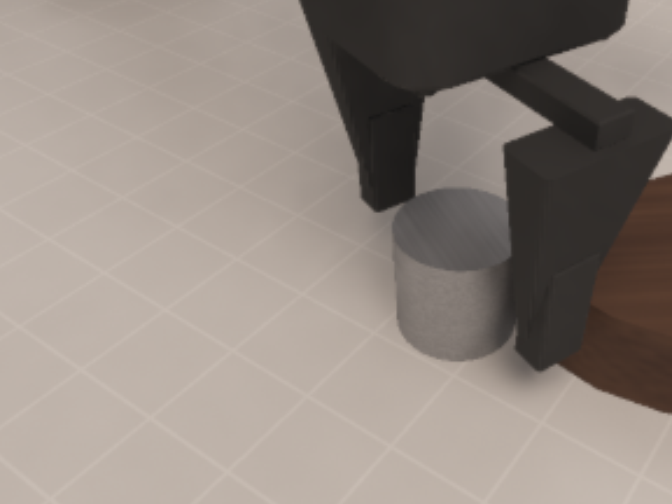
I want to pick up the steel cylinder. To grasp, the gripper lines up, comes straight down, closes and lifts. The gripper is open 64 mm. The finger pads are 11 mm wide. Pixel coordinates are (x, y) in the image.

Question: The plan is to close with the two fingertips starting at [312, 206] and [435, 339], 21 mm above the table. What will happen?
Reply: A finger catches its edge, and pushes it aside.
